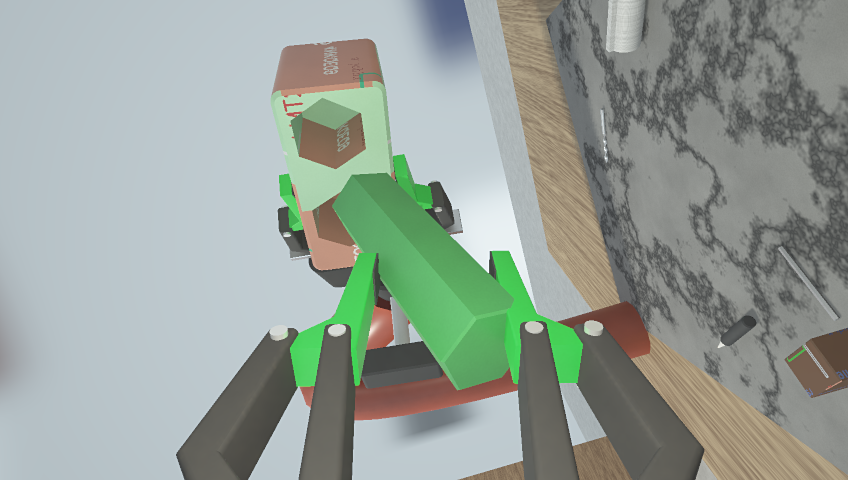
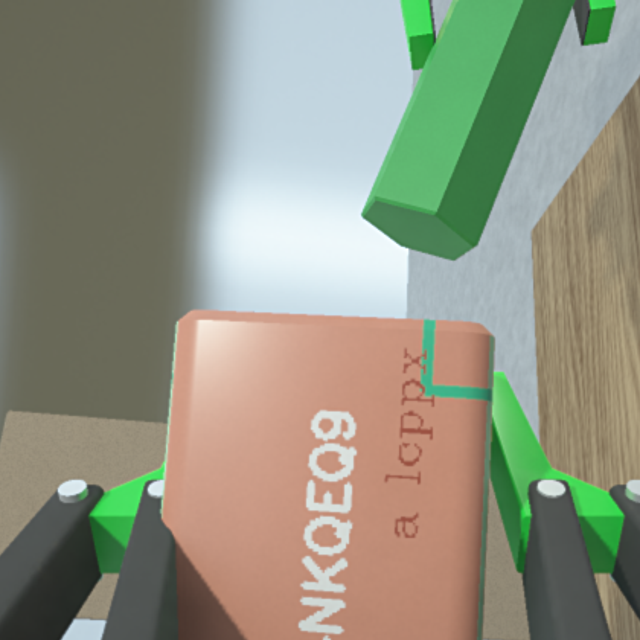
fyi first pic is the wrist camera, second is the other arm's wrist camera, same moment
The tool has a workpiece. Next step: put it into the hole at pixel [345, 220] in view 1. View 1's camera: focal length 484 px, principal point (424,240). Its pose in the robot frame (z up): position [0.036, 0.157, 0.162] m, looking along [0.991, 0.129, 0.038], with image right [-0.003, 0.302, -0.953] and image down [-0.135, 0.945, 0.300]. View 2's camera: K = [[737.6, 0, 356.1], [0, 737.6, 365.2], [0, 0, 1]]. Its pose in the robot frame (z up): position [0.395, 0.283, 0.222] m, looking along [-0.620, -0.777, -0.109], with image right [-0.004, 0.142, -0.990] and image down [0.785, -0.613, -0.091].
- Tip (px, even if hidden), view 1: (366,202)
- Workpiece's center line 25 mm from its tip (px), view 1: (388,228)
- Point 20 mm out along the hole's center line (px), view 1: (346,244)
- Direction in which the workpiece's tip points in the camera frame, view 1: [-0.45, -0.49, 0.75]
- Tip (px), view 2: (416,232)
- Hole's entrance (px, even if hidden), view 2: (338,342)
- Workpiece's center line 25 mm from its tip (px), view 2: (451,145)
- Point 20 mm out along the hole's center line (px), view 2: (344,246)
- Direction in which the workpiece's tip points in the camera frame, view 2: [-0.38, 0.91, -0.15]
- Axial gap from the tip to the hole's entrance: 33 mm
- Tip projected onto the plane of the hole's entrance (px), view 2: (409,362)
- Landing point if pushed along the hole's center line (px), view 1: (362,164)
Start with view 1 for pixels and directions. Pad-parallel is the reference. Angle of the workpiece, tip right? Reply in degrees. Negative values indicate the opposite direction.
-27
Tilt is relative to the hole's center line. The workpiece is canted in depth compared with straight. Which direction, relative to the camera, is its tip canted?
Away from the camera
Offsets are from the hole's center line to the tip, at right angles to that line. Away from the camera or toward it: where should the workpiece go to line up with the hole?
Away from it
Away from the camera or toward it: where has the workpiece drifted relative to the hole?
Toward it
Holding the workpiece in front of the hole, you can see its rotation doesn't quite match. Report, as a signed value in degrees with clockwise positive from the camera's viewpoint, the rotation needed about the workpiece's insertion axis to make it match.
+17 degrees
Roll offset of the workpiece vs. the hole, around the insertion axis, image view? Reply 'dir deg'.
ccw 17
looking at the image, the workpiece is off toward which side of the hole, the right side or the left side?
the right side
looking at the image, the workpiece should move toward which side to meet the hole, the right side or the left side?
the left side
